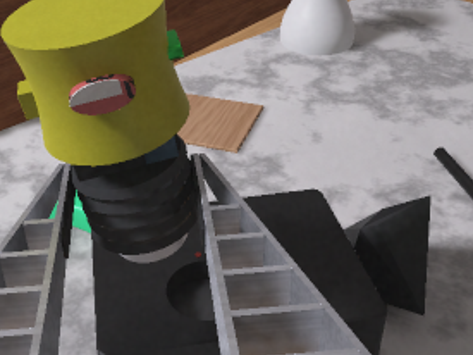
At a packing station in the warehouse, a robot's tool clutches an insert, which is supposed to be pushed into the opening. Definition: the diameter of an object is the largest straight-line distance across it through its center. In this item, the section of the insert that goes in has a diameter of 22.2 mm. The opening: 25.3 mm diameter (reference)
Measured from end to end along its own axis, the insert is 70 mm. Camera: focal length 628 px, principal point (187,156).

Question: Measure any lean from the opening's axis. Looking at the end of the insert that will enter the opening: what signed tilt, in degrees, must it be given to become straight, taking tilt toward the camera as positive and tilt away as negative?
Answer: 2°

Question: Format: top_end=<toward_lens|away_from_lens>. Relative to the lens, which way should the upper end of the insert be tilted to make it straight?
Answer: top_end=away_from_lens

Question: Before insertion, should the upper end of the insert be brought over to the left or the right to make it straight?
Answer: right

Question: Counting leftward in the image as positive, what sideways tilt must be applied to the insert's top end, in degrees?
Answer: -9°

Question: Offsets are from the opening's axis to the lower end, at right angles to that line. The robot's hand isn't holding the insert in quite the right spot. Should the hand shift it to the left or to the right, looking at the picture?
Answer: It should shift it to the right.

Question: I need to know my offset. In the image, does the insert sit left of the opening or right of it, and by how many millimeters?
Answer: Left of it, 15.6 mm

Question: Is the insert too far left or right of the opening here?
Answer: left
